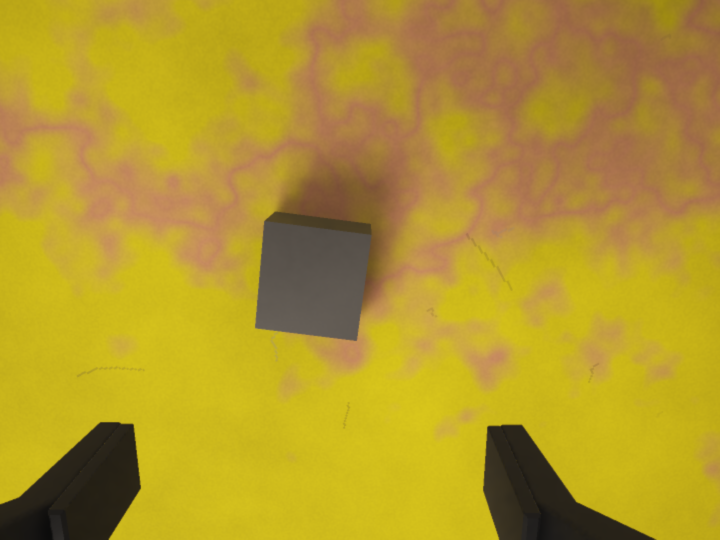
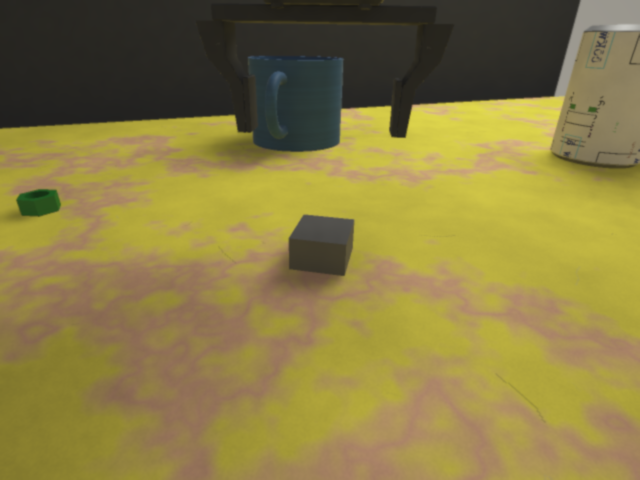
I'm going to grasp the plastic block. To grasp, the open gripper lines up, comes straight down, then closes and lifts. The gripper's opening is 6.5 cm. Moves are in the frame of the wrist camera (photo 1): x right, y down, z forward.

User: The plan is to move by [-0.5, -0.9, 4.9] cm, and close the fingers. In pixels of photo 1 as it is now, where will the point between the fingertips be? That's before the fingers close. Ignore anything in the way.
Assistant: [309, 363]

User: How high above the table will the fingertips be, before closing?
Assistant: 0.7 cm

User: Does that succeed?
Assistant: No
